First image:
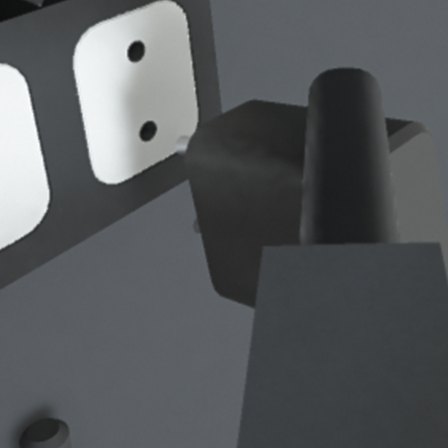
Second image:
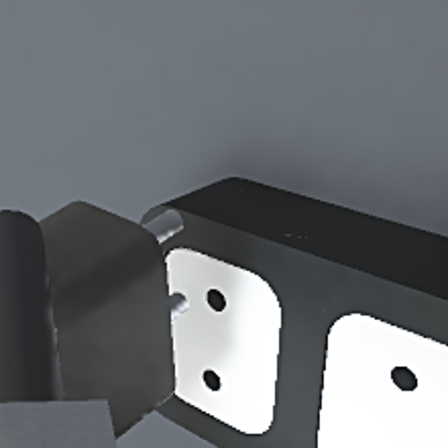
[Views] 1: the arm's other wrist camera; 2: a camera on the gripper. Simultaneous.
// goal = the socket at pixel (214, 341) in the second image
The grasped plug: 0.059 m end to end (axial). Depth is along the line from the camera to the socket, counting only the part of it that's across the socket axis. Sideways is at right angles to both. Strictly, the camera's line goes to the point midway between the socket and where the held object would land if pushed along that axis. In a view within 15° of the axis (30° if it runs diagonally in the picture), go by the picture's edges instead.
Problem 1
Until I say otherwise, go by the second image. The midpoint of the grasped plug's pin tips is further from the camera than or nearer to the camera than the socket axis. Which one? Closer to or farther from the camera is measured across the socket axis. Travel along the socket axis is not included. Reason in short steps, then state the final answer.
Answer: The second image: leading end at (179, 260), socket at (214, 341)
The first image: leading end at (190, 184), socket at (142, 92)
Let g be the gap along the axis, d the offset away from the second image's camera, and s the offset downward in the second image
s ≈ -17.1 mm
In the second image it looks -2.4 mm out along the axis: 0.72 g + 0.7 d + 0.04 s = -2.4
In the first image it looks 14.9 mm across the axis (down is positive): -0.98 d - 0.17 s = 14.9
Solving: g = 9.5 mm, d = -12.2 mm
Final answer: nearer
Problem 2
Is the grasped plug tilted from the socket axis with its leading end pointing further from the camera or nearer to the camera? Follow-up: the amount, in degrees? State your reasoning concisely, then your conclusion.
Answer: If it were straight, the grasped plug would be seen about 45° from end-on
It's seen about 52° from end-on
Its back end leans 52 - 45 = 7° further from the camera, so its leading end points nearer to the camera
Final answer: nearer, 7 deg
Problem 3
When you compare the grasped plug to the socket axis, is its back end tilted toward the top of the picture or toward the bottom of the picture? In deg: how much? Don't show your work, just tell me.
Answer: down, 7 deg
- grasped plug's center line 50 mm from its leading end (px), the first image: (372, 230)
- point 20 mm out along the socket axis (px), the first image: (206, 117)
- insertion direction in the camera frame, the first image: [-0.78, -0.21, 0.59]
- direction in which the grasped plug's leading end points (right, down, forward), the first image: [-0.77, -0.05, 0.63]
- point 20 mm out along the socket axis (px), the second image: (149, 377)
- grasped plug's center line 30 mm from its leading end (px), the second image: (67, 336)
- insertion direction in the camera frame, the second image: [0.77, -0.25, 0.59]
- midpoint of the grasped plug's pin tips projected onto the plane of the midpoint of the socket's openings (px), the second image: (209, 246)
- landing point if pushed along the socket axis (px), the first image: (162, 171)
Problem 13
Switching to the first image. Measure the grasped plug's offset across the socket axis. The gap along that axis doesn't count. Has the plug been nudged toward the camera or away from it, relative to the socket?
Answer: Away from it
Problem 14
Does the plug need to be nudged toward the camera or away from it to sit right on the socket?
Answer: Toward it
